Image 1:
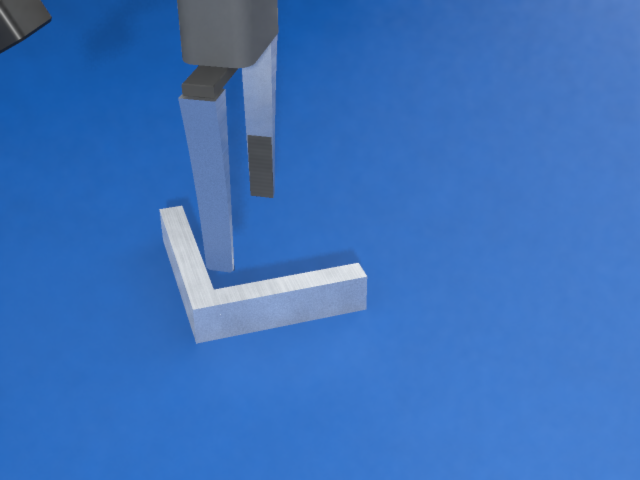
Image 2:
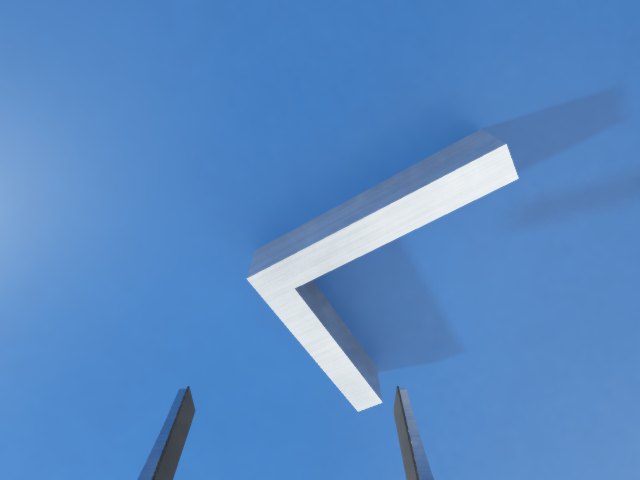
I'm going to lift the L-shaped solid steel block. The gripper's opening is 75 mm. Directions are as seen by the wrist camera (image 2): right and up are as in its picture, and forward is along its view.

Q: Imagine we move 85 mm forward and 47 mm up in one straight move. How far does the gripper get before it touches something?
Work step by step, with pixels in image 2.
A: Path of the gripper's tip: (293, 398) to (303, 259)
Height above the table: 66 mm to -31 mm
After 67 mm, a finger hits the table at (374, 279).
Answer: About 67 mm
